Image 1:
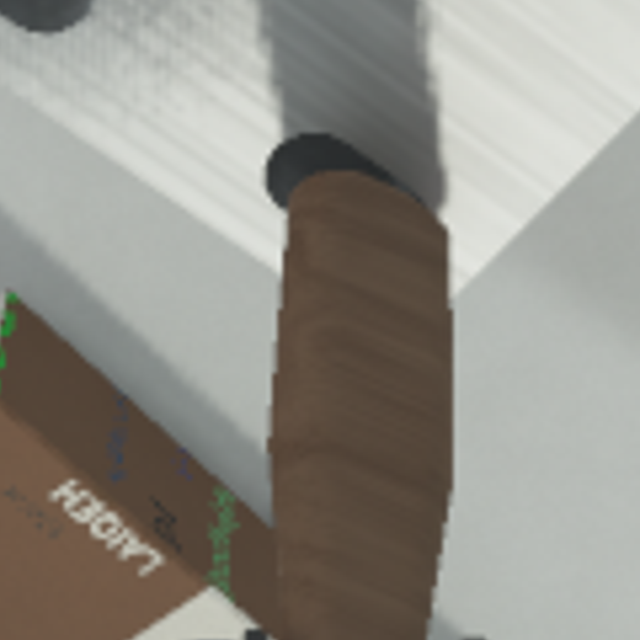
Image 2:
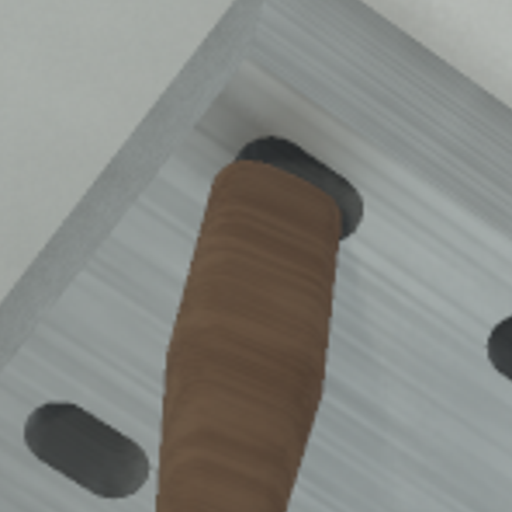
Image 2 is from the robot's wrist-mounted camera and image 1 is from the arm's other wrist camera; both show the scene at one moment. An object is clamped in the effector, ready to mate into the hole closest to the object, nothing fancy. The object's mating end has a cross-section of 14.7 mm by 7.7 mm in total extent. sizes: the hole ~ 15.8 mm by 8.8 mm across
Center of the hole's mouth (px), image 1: (346, 199)
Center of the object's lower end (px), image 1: (370, 203)
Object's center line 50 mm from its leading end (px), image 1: (356, 568)
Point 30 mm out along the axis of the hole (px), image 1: (336, 401)
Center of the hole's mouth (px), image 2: (298, 191)
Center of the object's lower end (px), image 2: (279, 189)
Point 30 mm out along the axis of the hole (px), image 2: (275, 332)
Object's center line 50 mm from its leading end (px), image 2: (229, 455)
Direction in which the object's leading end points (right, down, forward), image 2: [0.00, -0.32, 0.95]
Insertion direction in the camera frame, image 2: [0.00, -0.32, 0.95]
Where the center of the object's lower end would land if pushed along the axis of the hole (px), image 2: (279, 189)
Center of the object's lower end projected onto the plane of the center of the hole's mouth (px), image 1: (370, 202)
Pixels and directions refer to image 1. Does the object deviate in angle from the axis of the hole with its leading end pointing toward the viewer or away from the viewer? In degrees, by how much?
0°
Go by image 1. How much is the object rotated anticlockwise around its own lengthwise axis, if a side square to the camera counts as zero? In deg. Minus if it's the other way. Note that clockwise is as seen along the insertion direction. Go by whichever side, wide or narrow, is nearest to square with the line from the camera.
-26
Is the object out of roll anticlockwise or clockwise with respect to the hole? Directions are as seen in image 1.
Anticlockwise
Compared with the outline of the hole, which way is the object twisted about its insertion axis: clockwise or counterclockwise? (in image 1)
It's twisted counterclockwise.
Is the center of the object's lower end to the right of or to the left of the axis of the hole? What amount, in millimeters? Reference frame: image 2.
Left, 2 mm
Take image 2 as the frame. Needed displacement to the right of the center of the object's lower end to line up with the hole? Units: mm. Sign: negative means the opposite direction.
2
